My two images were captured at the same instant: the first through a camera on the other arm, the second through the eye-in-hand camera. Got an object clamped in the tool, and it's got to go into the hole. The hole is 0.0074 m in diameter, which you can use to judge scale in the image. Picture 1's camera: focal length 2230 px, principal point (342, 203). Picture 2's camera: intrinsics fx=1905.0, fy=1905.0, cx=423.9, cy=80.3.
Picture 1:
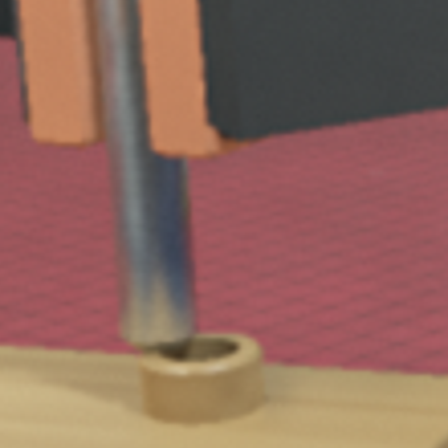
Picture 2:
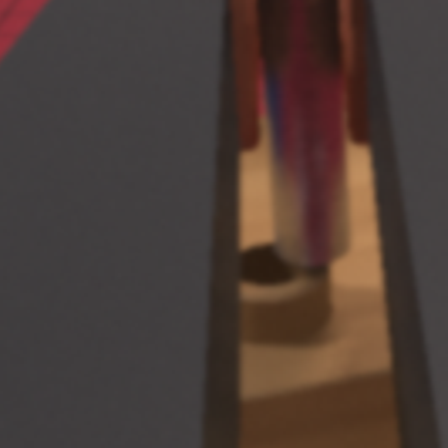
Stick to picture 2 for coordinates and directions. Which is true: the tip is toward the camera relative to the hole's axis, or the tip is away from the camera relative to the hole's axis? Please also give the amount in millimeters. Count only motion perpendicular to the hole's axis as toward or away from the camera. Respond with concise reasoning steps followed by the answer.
Picture 2: tip at (313, 256), hole at (270, 264)
Picture 1: tip at (160, 344), hole at (199, 350)
Let g be the gap along the axis, d the offset away from picture 2's camera, and s the offset to the right in picture 2
s ≈ 4.0 mm
In picture 2 it looks 0.5 mm out along the axis: 0.84 g + 0.54 d - 0.01 s = 0.5
In picture 1 it looks 0.8 mm out along the axis: 0.96 g - 0.23 d + 0.18 s = 0.8
Solving: g = 0.2 mm, d = 0.6 mm
So: Away, 0.6 mm
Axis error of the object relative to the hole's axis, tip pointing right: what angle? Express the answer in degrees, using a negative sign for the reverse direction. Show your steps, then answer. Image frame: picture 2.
Tip at (313, 256)
20 mm back along its center line: (301, 62)
If it were straight, that would be at (304, 61)
The difference has a component of 3.1 px left
At about 11.52 px/mm, that's 3.1 / 11.52 = 0.3 mm
Its top leans asin(0.3 / 20) = 1° that way, so its tip points right
So: 1
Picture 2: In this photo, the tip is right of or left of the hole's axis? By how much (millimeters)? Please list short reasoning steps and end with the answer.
Tip at (313, 256), hole at (270, 264)
Gap along the axis ≈ 0.2 mm
Pushed straight in, it lands at (314, 257)
Its miss has a component of 44.3 px right
Scale that way ≈ 10.95 px/mm
Offset = 44.3 / 10.95 = 4.0 mm
So: Right, 4.0 mm
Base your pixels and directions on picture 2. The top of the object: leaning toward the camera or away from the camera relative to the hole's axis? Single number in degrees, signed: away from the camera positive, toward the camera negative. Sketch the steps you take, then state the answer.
Tip at (313, 256)
20 mm back along its center line: (301, 62)
If it were straight, that would be at (304, 61)
The difference has a component of 0.7 px toward the camera
At about 5.12 px/mm, that's 0.7 / 5.12 = 0.1 mm
Its top leans asin(0.1 / 20) = 0° that way
So: 0
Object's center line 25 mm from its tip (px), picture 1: (141, 73)
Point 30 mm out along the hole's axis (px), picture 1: (173, 19)
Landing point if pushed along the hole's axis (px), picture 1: (160, 346)
